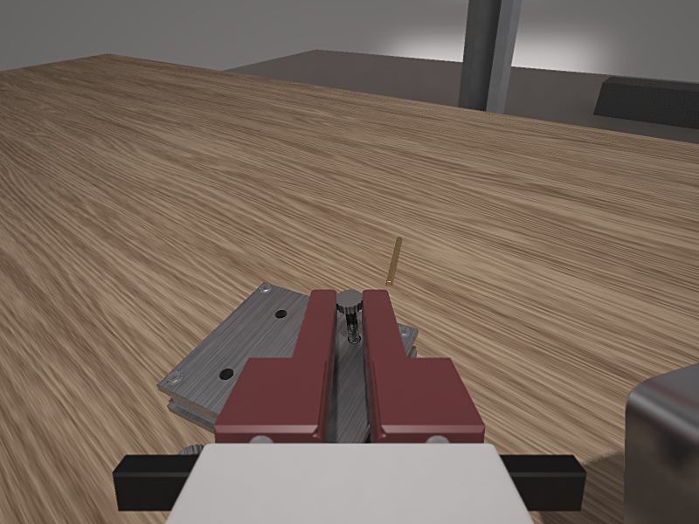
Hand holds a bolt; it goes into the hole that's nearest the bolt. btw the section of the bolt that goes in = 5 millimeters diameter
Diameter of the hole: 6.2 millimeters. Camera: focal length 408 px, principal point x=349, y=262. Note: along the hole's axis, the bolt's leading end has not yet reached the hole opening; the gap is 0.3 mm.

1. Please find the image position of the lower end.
x=354, y=339
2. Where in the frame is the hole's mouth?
x=354, y=338
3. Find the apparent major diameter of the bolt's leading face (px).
10 px
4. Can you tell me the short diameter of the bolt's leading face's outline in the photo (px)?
8 px
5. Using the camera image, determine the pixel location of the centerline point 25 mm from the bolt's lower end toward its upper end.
x=348, y=298
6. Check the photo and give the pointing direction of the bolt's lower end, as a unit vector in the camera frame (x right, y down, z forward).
[0.10, 0.81, 0.57]
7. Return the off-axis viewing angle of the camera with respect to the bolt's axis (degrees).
44°
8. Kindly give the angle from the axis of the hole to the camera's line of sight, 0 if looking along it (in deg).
44°
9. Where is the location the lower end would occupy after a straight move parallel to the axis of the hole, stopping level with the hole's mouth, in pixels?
x=354, y=339
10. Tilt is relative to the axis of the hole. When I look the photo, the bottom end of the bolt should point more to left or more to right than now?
left
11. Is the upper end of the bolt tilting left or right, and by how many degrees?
Left, 3 degrees
